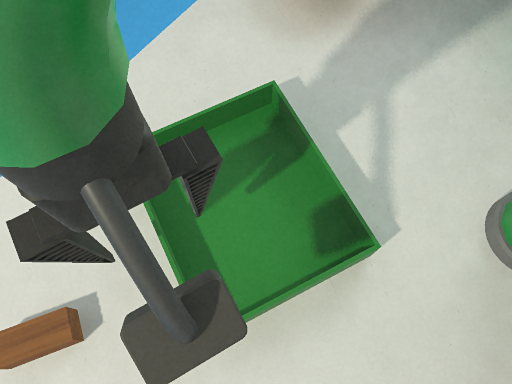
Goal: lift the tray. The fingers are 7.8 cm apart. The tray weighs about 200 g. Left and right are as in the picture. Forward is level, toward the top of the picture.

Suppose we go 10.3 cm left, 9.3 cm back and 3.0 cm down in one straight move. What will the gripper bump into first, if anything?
Nothing
